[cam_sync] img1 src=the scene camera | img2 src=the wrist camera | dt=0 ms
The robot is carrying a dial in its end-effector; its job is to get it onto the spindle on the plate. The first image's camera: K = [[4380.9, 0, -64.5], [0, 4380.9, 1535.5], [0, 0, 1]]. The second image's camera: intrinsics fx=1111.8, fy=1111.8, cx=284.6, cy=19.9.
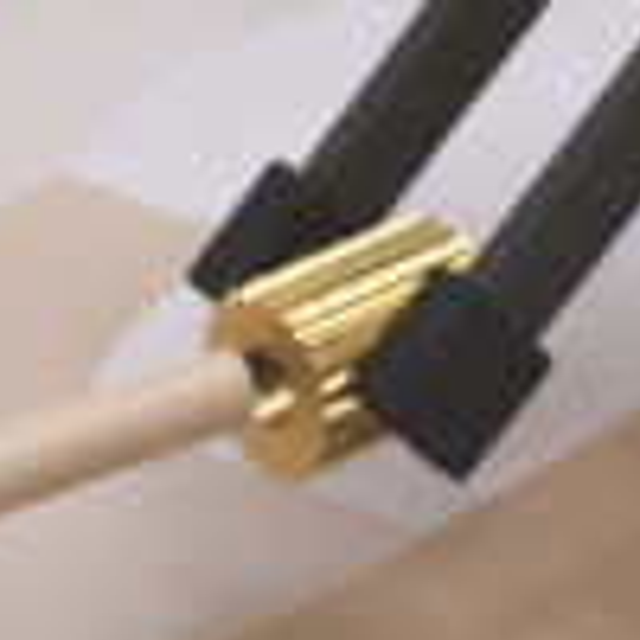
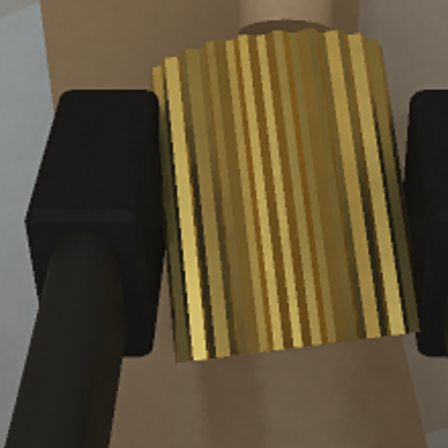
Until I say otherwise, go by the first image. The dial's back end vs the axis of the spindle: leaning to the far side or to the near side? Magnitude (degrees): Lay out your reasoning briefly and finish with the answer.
Leading end at (264, 388)
10 mm back along its center line: (344, 352)
If it were straight, that would be at (352, 357)
The difference has a component of 5.4 px to the far side
At about 5.26 px/mm, that's 5.4 / 5.26 = 1.0 mm
Its back end leans asin(1.0 / 10) = 6° that way, so its leading end points to the near side
=> Far side, 6°
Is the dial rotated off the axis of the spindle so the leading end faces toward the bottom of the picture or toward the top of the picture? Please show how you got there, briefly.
Leading end at (264, 388)
10 mm back along its center line: (344, 352)
If it were straight, that would be at (352, 357)
The difference has a component of 7.0 px toward the top of the picture
At about 10.71 px/mm, that's 7.0 / 10.71 = 0.7 mm
Its back end leans asin(0.7 / 10) = 4° that way, so its leading end points toward the bottom of the picture
=> Down
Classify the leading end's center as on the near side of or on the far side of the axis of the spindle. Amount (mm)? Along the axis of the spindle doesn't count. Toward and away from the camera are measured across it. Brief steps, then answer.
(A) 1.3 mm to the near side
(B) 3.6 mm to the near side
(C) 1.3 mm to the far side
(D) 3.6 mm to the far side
The first image: leading end at (264, 388), spindle at (233, 388)
The second image: leading end at (266, 64), spindle at (285, 33)
Let g be the gap along the axis, d the offset away from the first image's camera, and s the offset downward in the first image
s ≈ 1.0 mm
In the first image it looks 2.8 mm out along the axis: 0.88 g - 0.47 d = 2.8
In the second image it looks -1.6 mm across the axis (right is positive): 0.84 d - 0.54 s = -1.6
Solving: g = 2.5 mm, d = -1.3 mm
=> A
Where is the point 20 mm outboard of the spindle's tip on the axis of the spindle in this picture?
(407, 325)
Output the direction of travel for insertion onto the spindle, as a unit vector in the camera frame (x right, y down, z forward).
[-0.86, 0.39, -0.33]
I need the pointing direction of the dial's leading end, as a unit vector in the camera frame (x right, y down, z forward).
[-0.79, 0.45, -0.41]
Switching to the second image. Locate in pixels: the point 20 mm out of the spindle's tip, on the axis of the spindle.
(285, 286)
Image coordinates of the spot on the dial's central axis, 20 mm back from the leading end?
(297, 319)
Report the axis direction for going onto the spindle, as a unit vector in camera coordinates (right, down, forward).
[0.00, -0.96, 0.29]
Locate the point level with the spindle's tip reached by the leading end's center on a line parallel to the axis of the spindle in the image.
(266, 34)
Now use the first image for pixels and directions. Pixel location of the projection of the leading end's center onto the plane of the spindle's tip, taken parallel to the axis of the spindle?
(242, 396)
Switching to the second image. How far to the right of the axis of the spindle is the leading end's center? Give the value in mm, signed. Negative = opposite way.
-1.6
